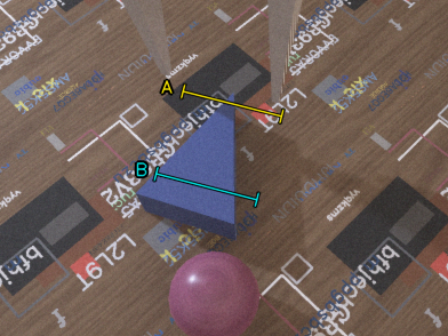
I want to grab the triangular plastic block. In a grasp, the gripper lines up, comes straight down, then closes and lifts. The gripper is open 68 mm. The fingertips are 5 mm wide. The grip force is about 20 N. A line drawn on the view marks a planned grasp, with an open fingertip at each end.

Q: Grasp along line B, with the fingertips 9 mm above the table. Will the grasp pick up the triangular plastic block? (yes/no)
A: yes
